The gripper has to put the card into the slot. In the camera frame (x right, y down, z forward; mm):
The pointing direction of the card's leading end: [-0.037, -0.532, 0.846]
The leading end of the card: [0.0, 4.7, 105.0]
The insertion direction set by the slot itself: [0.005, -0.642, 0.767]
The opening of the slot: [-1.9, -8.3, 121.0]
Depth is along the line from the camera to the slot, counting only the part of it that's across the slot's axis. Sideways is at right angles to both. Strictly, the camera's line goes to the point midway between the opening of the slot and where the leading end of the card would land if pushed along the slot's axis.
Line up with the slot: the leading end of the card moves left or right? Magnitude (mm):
2 mm left
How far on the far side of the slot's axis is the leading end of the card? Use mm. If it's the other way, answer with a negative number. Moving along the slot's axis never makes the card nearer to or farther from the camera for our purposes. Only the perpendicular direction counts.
0
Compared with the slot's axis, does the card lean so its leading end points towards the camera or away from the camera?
away
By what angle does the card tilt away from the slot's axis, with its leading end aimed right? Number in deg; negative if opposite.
-2
